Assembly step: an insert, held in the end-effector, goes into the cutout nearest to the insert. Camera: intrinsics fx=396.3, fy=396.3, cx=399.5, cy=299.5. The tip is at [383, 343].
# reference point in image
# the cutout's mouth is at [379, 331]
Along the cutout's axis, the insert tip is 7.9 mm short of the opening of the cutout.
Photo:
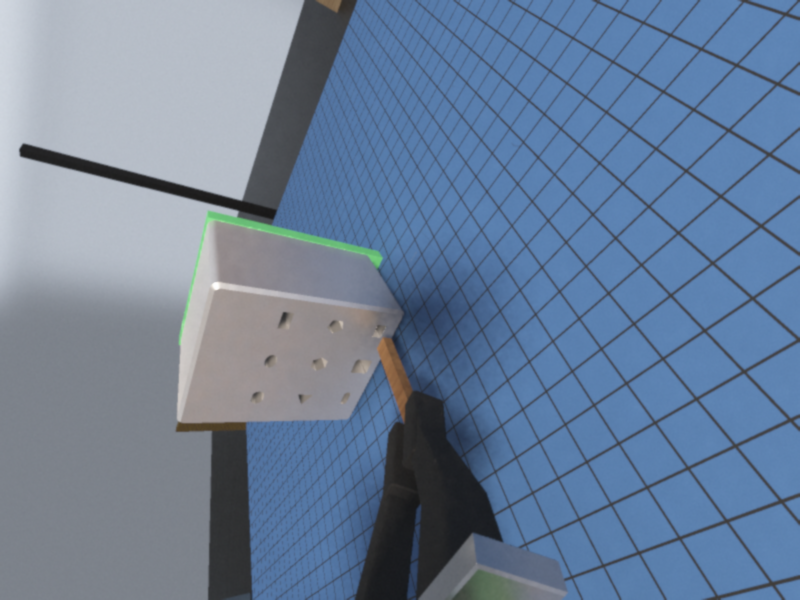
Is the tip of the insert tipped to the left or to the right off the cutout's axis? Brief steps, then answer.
Tip at [383, 343]
30 mm back along its center line: [402, 391]
If it were straight, that would be at [408, 390]
The difference has a component of 5.5 px to the left
At about 2.44 px/mm, that's 5.5 / 2.44 = 2.3 mm
Its tail end leans asin(2.3 / 30) = 4° that way, so its tip points to the right
Answer: Right
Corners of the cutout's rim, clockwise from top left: [378, 325], [386, 326], [380, 337], [372, 336]
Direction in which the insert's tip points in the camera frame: [-0.29, -0.59, 0.75]
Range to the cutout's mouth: 19.2 cm
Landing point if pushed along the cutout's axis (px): [378, 332]
